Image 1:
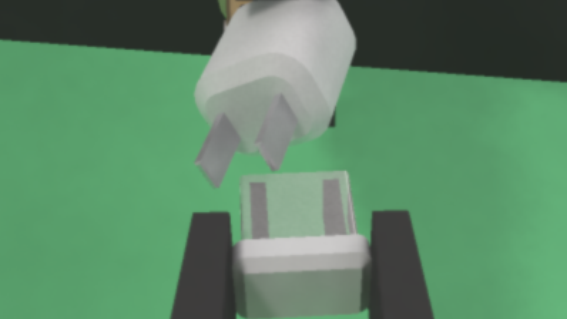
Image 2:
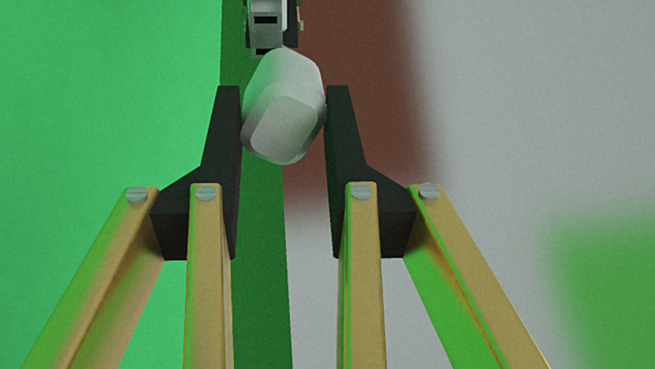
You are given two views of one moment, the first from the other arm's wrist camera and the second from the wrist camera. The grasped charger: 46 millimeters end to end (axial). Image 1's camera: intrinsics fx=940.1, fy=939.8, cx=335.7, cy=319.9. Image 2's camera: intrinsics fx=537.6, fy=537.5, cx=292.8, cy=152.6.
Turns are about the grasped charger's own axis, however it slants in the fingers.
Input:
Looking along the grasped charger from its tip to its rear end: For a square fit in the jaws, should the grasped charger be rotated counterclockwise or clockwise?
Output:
Clockwise

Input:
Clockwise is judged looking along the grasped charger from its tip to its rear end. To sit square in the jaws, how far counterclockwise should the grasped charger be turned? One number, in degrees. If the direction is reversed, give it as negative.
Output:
-28

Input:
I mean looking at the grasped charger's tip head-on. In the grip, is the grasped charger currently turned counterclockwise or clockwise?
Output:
Counterclockwise

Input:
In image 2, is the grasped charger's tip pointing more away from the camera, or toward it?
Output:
Away
